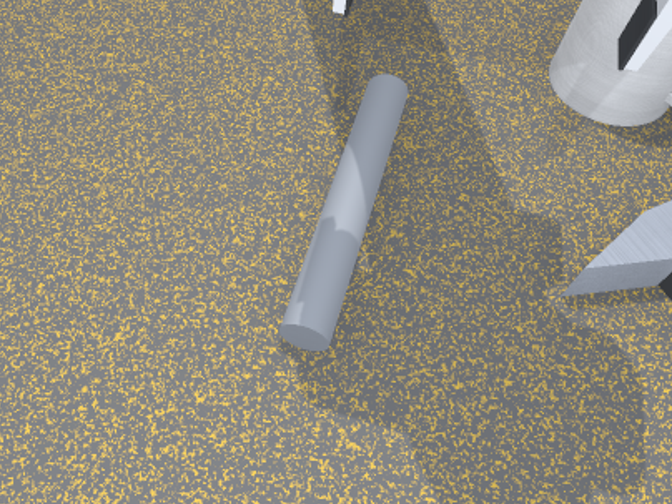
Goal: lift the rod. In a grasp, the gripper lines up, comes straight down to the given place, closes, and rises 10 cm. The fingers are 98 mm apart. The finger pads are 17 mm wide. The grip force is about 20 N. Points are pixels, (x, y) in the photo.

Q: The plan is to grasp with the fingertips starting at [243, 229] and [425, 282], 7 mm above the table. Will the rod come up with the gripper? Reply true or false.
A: true
